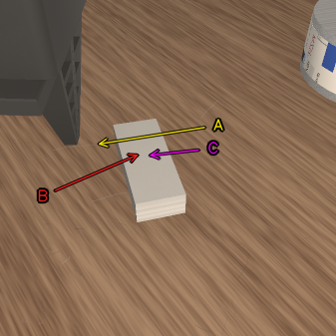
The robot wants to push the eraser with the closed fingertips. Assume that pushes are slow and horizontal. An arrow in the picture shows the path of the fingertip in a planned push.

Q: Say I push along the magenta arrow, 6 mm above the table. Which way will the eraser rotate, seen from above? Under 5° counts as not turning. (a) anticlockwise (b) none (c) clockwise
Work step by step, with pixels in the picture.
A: The push goes from (198, 149) to (150, 155).
In the picture, it goes mostly left.
The center of mass is at (147, 166).
The push's line passes above the center of mass.
Pushing left, above the center of mass, turns it counterclockwise.
Answer: a
